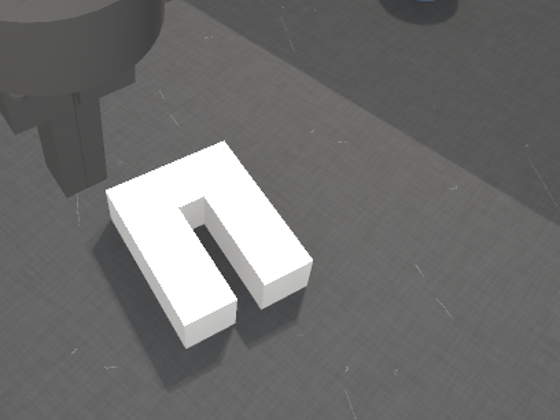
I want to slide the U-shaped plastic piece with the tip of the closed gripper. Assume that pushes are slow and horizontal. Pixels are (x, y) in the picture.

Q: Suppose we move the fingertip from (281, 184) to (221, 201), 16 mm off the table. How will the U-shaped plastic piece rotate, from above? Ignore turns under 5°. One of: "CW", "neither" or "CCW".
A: CCW
